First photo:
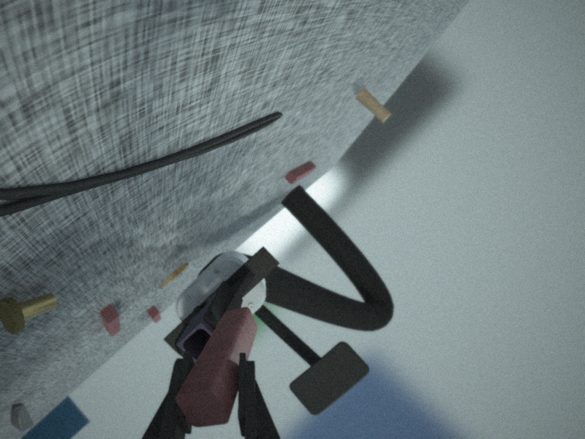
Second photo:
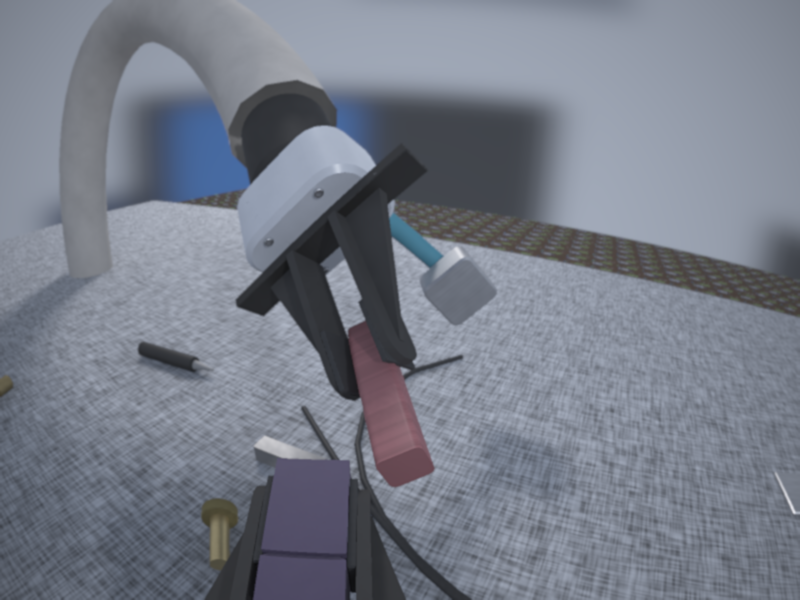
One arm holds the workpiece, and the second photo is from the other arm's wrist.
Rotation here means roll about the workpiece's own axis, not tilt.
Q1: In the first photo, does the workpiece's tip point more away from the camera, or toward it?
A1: away
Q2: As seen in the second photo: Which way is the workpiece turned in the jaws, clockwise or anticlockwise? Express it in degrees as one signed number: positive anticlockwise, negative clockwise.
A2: -21
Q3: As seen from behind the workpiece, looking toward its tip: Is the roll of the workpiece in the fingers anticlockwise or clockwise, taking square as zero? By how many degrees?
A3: anticlockwise, 21°
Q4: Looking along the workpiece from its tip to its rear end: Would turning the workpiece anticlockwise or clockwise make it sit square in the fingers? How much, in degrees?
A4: anticlockwise, 21°
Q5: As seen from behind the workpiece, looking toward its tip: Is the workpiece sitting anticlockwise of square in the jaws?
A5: yes
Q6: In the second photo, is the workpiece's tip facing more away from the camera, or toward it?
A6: toward
